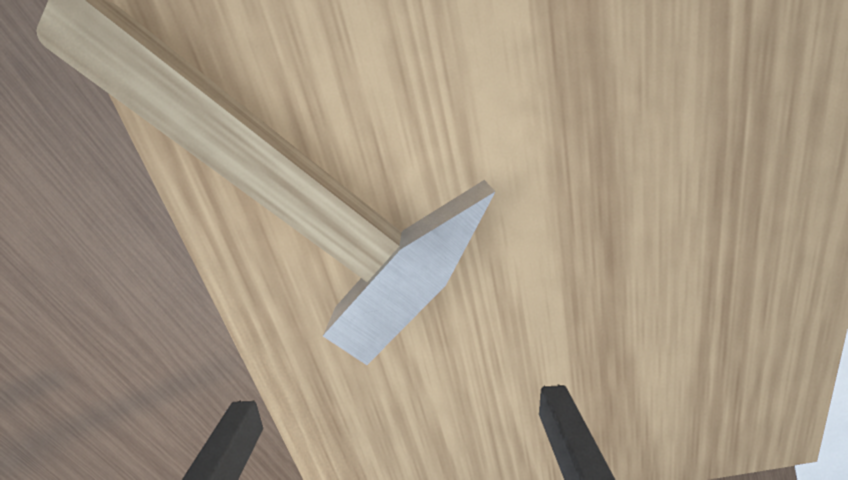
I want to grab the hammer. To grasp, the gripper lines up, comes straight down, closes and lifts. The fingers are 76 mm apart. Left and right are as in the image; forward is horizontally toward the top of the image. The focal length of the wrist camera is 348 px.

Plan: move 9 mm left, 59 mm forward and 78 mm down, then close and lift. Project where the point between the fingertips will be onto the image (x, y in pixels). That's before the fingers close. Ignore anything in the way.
(385, 152)

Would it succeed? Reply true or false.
false
